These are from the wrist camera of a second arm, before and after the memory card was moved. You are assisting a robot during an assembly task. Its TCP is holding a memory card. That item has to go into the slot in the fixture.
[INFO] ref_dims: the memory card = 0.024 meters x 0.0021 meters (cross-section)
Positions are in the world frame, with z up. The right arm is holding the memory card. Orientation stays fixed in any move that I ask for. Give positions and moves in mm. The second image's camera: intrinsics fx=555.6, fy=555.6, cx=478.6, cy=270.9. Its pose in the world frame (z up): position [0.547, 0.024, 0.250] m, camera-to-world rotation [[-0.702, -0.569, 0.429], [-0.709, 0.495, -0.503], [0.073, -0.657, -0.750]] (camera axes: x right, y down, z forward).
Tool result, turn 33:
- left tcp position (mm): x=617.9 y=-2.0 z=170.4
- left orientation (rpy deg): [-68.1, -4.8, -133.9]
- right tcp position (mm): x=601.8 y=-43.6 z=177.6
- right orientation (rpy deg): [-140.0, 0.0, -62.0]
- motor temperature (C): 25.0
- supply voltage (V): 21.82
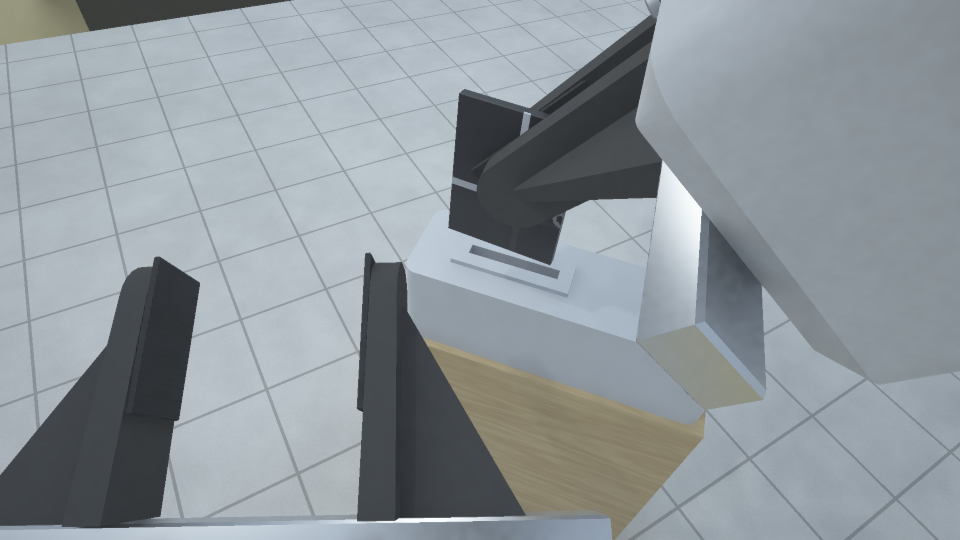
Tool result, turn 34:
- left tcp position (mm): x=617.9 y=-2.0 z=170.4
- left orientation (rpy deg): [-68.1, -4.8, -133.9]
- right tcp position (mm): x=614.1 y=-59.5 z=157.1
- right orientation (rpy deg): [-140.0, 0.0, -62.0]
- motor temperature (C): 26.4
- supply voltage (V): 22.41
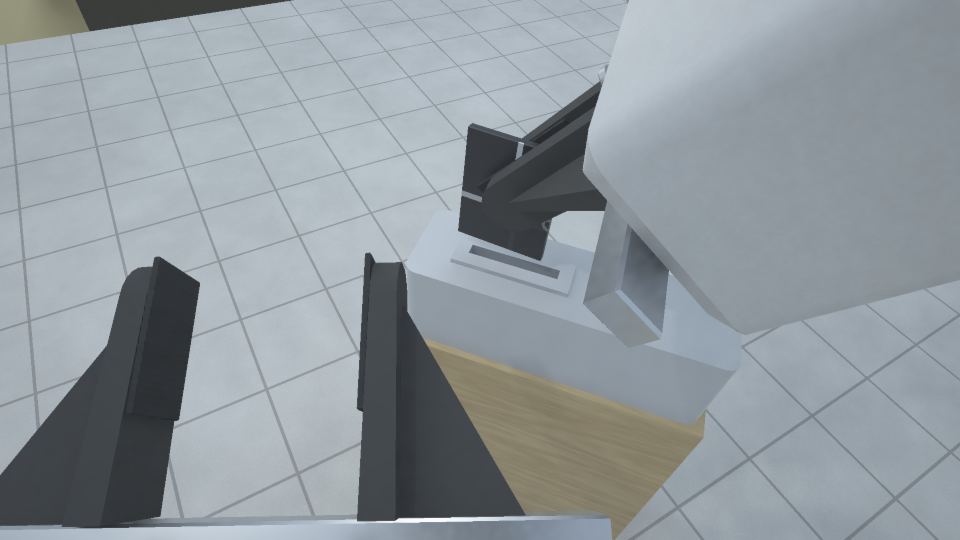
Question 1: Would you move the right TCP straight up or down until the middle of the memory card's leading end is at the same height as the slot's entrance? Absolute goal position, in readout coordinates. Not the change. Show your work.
Now at x=614.1 y=-59.5 z=157.1
Move by x=0.0 y=0.0 z=-4.7
x: 614.1 + 0.0 = 614.1
y: -59.5 + 0.0 = -59.5
z: 157.1 - 4.7 = 152.4
Final answer: x=614.1 y=-59.5 z=152.4

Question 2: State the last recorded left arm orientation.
[-68.1, -4.8, -133.9]

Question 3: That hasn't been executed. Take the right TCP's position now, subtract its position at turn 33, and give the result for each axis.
x=12.3 y=-15.9 z=-20.5
